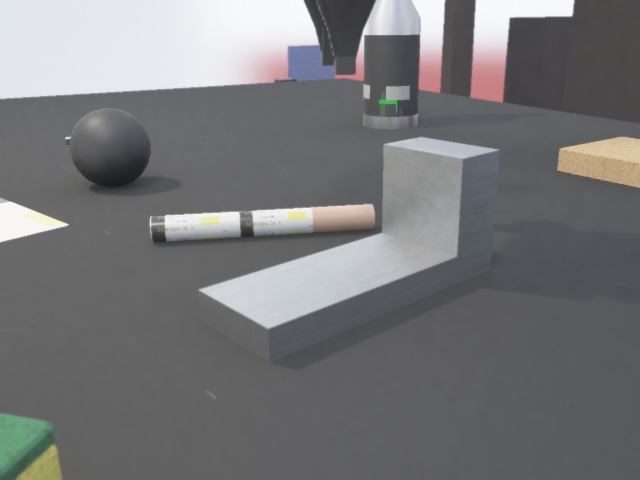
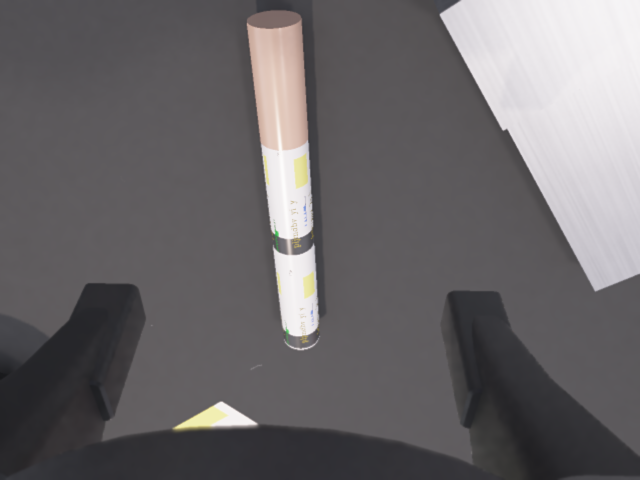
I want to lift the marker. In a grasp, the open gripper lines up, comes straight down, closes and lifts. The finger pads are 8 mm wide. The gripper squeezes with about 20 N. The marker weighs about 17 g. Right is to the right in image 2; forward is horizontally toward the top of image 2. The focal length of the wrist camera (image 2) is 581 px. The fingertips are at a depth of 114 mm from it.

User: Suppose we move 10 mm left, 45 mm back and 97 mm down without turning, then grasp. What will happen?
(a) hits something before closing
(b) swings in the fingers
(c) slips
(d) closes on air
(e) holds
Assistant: e

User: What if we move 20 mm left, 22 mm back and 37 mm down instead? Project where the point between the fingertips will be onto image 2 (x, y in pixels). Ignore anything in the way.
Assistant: [229, 263]

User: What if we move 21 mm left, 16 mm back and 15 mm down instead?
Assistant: [209, 306]

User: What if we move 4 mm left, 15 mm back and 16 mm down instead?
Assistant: [282, 301]

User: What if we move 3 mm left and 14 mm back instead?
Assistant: [281, 351]

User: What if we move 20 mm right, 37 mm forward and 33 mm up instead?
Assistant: [451, 289]

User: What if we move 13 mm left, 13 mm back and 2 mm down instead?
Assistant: [234, 340]

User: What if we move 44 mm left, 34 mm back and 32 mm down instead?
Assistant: [141, 308]

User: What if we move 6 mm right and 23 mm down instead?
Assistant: [323, 233]
